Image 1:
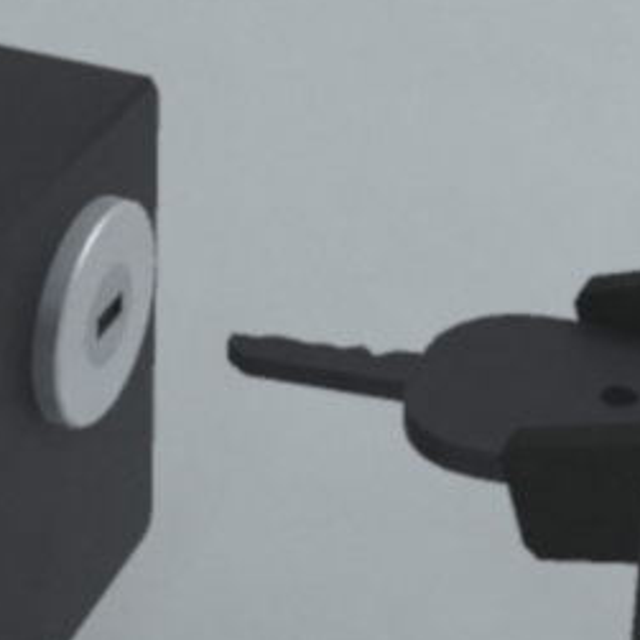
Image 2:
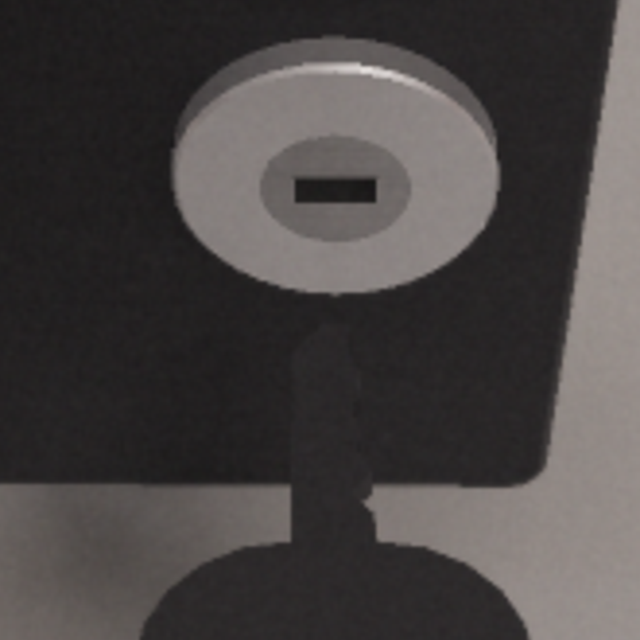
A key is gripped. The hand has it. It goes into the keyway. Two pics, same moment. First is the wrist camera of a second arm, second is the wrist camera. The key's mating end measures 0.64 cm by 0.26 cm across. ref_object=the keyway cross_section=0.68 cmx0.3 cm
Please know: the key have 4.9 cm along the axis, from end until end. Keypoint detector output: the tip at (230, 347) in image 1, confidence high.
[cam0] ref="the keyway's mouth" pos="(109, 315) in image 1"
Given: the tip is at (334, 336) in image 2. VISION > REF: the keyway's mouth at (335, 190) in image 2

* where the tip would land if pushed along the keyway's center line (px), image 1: (109, 316)
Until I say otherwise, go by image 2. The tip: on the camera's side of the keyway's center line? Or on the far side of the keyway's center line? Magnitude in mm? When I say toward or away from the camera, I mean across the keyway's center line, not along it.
far side, 0.1 mm
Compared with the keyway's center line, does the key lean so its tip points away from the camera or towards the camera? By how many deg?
away, 5 degrees
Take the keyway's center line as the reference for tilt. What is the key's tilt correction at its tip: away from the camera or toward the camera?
The tip needs 5° toward the camera.
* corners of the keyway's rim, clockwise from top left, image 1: (121, 290), (121, 312), (96, 341), (96, 319)
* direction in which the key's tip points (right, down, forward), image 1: [-0.92, -0.15, 0.35]
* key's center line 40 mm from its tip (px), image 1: (581, 405)
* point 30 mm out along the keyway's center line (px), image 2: (333, 495)
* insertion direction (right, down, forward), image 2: [-0.01, -0.87, 0.49]
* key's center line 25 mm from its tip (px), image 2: (335, 592)
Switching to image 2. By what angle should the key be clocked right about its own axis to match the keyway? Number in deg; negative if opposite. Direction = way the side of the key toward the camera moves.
0
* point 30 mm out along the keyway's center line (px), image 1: (356, 378)
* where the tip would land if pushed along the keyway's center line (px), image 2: (335, 190)
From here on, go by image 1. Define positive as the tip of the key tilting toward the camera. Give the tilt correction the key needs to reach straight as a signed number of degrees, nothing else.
3
